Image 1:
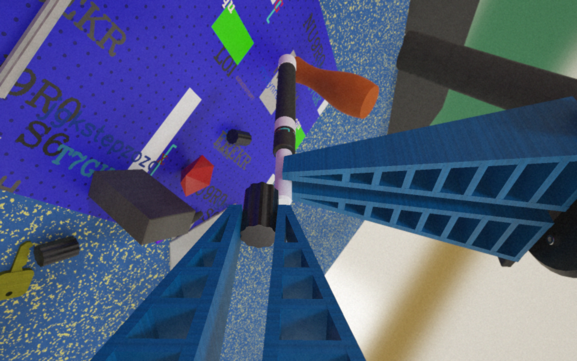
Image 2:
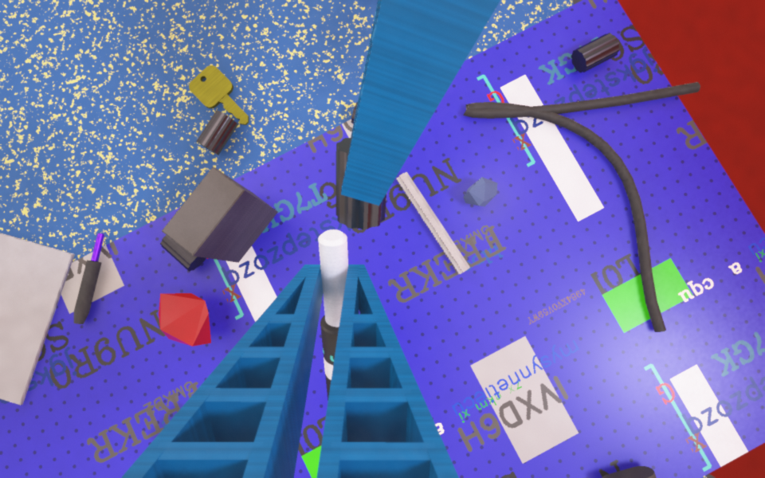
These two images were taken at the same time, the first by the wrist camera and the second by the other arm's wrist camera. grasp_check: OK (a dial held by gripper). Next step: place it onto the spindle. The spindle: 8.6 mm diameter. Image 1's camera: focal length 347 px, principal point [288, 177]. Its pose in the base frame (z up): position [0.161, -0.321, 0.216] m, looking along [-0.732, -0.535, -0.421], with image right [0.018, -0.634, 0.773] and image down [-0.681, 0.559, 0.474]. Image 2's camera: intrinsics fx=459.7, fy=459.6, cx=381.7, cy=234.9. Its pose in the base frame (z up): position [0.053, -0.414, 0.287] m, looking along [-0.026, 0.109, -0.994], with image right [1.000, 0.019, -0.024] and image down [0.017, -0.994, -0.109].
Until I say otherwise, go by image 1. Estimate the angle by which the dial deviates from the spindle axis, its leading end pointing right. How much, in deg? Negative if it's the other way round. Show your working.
Leading end at [262, 194]
20 mm back along its center line: [259, 229]
If it were straight, that would be at [258, 231]
The difference has a component of 0.6 px right
At about 2.46 px/mm, that's 0.6 / 2.46 = 0.2 mm
Its rear end leans asin(0.2 / 20) = 1° that way, so its leading end points left
Answer: -1

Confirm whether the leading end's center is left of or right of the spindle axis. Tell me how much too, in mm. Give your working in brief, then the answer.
Leading end at [262, 194], spindle at [282, 203]
Gap along the axis ≈ 1.3 mm
Pushed straight on, it lands at [262, 191]
Its miss has a component of 20.8 px left
Scale that way ≈ 2.19 px/mm
Offset = 20.8 / 2.19 = 9.5 mm
Answer: 9.5 mm left

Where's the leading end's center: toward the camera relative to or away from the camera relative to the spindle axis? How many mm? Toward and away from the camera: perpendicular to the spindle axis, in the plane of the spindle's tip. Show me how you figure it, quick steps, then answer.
Image 1: leading end at [262, 194], spindle at [282, 203]
Image 2: leading end at [360, 216], spindle at [332, 235]
Let g be the gap along the axis, d the offset away from image 1's camera, and s the offset to the right in image 1
s ≈ -9.5 mm
In image 1 it looks -3.8 mm out along the axis: 0.78 g + 0.62 d + 0.02 s = -3.8
In image 2 it looks 9.1 mm across the axis (right is positive): -0.98 d - 0.21 s = 9.1
Solving: g = 1.1 mm, d = -7.2 mm
Answer: 7.2 mm toward

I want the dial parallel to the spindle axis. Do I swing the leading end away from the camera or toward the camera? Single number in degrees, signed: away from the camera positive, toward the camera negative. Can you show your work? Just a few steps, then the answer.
If it were straight, the dial would be seen about 50° from end-on
It's seen about 47° from end-on
Its rear end leans 50 - 47 = 3° toward the camera, so its leading end points away from the camera
Answer: -3
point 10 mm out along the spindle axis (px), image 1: [281, 220]
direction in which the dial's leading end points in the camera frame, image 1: [0.00, -0.69, 0.72]
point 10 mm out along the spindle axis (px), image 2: [330, 205]
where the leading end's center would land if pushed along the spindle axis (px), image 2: [360, 220]
